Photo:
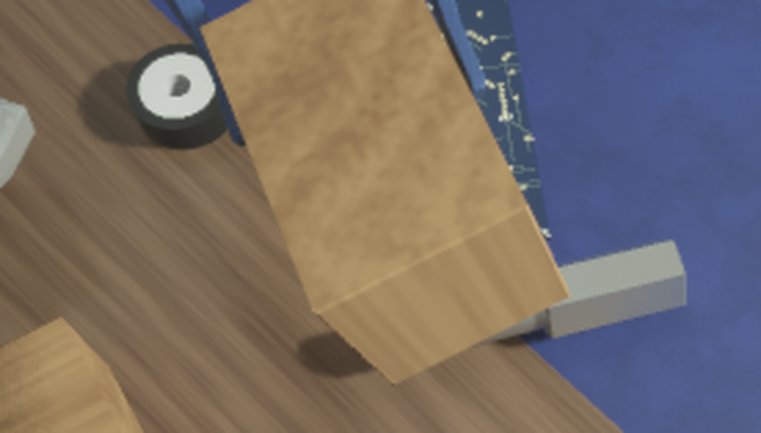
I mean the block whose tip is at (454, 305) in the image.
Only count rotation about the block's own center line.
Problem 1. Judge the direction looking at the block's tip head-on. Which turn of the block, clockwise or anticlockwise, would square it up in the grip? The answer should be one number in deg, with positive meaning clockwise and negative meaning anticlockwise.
+21
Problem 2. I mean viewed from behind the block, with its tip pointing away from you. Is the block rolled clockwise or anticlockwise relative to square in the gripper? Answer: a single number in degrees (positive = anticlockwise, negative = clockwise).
-21
